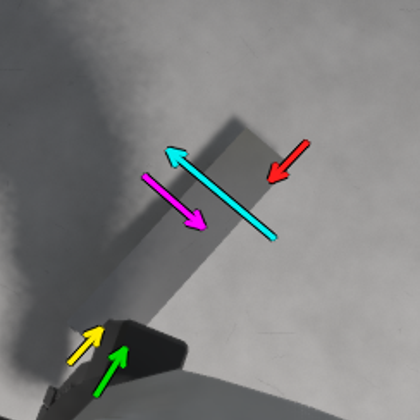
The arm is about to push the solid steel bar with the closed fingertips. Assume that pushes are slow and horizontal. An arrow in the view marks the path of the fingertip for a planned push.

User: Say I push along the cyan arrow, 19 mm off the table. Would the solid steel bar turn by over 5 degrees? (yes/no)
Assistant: yes
